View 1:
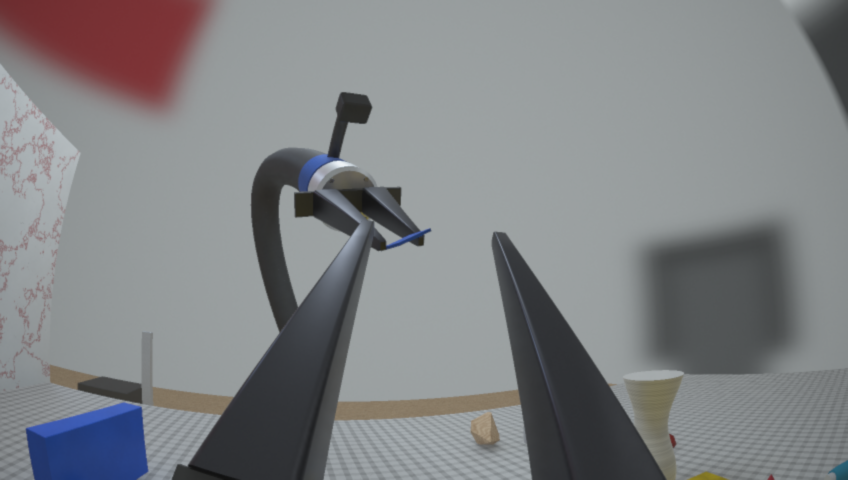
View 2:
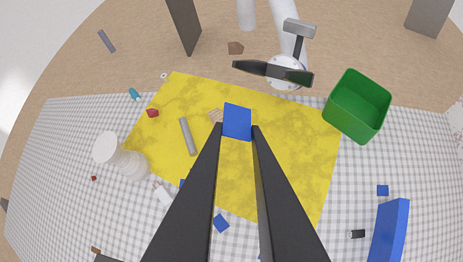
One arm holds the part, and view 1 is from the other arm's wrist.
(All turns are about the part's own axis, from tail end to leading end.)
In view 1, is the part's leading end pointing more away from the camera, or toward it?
Toward
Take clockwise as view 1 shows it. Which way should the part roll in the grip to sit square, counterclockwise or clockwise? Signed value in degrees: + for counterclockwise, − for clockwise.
-17
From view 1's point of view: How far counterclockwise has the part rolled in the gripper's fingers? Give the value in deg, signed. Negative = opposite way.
17
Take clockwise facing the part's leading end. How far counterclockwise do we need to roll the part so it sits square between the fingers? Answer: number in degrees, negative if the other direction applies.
-17
